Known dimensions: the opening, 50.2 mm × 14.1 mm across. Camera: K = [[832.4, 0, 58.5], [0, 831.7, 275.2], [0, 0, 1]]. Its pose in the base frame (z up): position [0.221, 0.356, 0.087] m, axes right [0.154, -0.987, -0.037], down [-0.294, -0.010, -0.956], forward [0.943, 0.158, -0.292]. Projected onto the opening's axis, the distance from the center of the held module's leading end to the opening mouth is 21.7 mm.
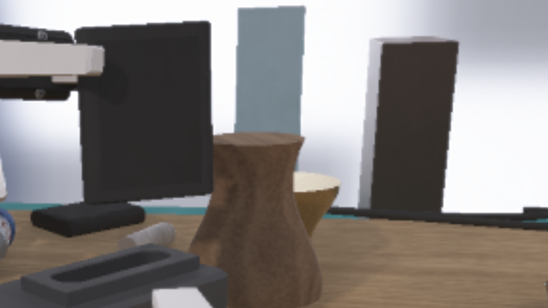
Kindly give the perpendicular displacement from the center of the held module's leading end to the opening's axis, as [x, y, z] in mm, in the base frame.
[-11.4, 12.4, 0.0]

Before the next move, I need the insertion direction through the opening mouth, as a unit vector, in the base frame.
[0.00, 0.00, -1.00]

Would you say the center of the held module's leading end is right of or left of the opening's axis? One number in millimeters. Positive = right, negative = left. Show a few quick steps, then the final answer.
Lower end at [148, 198], opening at [112, 265]
Gap along the axis ≈ 21.7 mm
Pushed straight in, it lands at [149, 256]
Its miss has a component of 36.7 px right
Scale that way ≈ 2.78 px/mm
Offset = 36.7 / 2.78 = 13.2 mm
Final answer: 13.2

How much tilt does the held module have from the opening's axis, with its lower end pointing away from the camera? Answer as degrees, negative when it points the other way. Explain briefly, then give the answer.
If it were straight, the held module would be seen about 78° from end-on
It's seen about 81° from end-on
Its top leans 81 - 78 = 3° farther from the camera, so its lower end points closer to the camera
Final answer: -3

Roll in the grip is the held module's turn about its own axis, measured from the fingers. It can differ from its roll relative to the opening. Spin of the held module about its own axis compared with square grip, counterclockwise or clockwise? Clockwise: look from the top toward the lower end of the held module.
Clockwise

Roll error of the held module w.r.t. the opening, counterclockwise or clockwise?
Clockwise

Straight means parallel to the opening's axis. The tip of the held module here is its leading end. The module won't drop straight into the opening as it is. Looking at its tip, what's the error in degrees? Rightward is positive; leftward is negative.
+2°

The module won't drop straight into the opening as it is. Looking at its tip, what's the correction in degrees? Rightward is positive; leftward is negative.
-2°
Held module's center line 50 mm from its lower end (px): [143, 54]
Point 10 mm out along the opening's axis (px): [112, 237]
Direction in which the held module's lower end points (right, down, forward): [0.06, 0.97, 0.23]
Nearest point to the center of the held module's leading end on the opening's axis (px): [111, 205]
